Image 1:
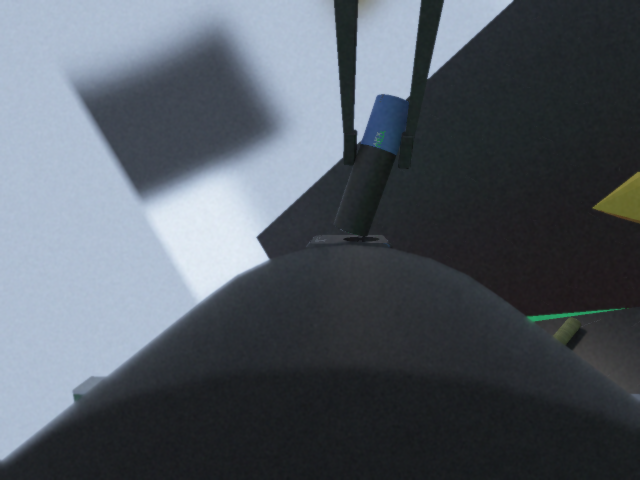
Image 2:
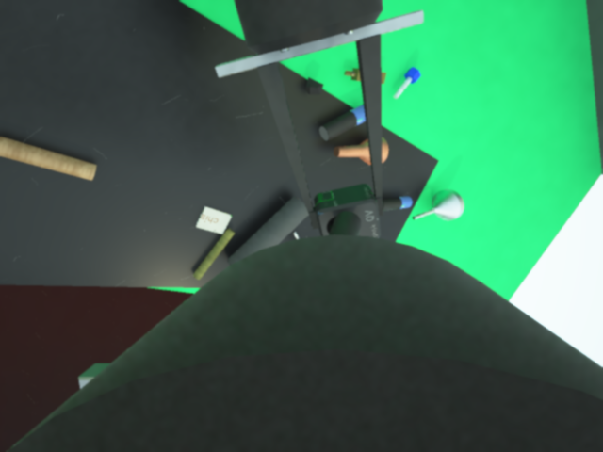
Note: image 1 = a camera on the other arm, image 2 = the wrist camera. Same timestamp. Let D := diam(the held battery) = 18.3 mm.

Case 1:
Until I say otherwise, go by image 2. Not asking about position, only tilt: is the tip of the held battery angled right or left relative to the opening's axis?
Right
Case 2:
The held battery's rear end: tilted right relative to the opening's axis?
No
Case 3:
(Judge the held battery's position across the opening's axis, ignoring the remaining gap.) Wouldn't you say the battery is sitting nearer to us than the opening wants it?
Yes
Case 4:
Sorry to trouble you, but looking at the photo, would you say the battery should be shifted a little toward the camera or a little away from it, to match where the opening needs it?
away
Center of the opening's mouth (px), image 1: [361, 239]
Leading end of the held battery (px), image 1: [350, 230]
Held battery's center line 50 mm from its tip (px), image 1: [384, 133]
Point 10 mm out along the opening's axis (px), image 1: [361, 220]
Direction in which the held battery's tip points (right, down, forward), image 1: [-0.31, 0.93, 0.19]
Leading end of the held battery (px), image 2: [348, 222]
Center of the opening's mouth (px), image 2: [340, 226]
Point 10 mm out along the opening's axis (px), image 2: [342, 235]
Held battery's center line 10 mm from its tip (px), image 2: [345, 230]
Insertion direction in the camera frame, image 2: [-0.03, -0.56, 0.83]
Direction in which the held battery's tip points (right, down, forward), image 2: [0.30, -0.57, 0.76]
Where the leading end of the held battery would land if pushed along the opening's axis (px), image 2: [346, 218]
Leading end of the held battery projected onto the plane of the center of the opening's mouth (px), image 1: [350, 240]
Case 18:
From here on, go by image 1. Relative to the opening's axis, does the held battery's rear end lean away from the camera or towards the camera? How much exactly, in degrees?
Towards, 1 degree
